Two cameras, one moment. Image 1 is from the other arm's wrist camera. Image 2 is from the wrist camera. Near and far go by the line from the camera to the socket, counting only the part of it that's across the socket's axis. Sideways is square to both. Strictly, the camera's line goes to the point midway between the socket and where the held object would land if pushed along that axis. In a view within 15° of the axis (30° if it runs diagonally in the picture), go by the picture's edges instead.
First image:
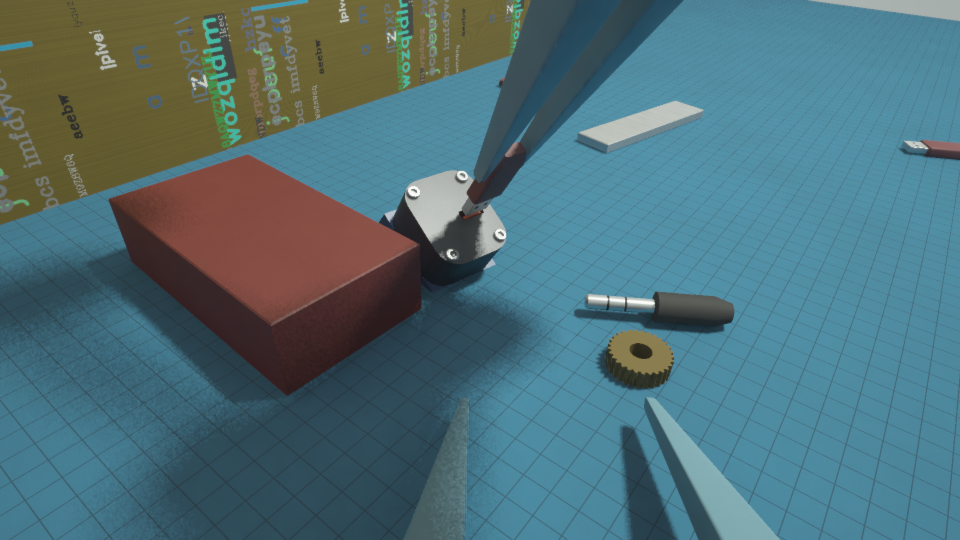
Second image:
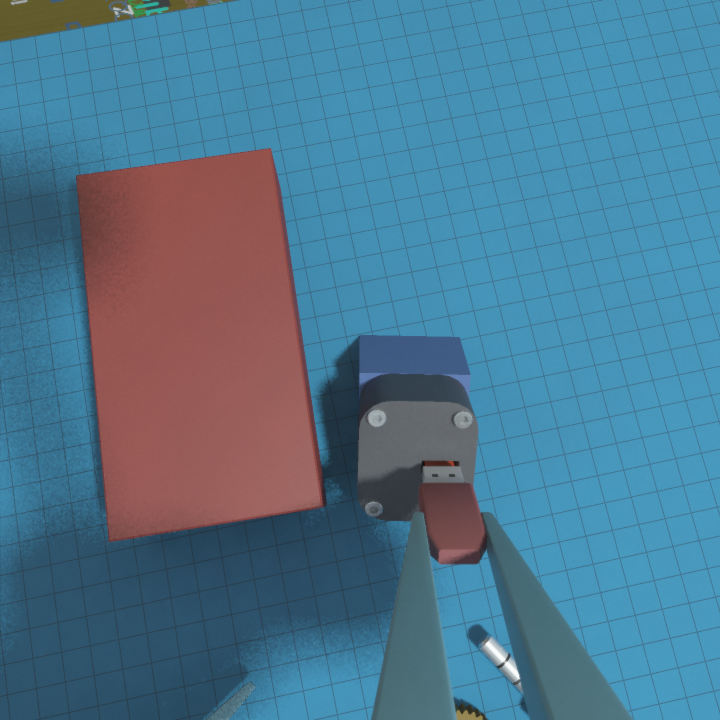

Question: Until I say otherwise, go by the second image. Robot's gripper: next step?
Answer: It's lined up and straight, so push it straight in.

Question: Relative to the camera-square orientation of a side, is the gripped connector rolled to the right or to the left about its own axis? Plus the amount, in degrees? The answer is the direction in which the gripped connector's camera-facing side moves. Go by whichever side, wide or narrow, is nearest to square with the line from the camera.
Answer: right, 13°

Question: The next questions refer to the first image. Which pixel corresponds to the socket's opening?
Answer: (471, 212)

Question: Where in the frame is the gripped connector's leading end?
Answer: (473, 208)

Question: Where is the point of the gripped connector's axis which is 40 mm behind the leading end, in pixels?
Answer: (510, 154)

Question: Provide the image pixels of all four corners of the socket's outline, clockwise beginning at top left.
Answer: (457, 211), (479, 204), (484, 212), (463, 220)

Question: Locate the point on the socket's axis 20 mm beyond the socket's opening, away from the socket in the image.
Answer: (488, 187)

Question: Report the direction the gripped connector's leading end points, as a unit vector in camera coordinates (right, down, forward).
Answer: [-0.37, 0.45, 0.81]

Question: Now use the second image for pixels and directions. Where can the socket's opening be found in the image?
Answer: (440, 467)

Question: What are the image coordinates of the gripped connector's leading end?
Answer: (441, 472)

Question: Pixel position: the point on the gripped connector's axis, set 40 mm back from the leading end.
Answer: (457, 550)

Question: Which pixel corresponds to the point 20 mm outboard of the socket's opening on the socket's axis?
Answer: (447, 501)

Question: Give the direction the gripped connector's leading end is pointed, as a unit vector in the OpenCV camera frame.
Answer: [0.00, -0.37, 0.93]

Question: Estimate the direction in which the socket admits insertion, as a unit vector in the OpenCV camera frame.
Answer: [0.00, -0.37, 0.93]

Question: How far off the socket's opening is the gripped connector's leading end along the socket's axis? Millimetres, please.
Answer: 3.0 mm

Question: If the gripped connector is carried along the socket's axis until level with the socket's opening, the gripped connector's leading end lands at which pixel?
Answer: (440, 467)

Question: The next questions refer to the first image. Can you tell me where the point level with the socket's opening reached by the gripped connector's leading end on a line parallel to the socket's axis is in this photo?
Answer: (471, 212)
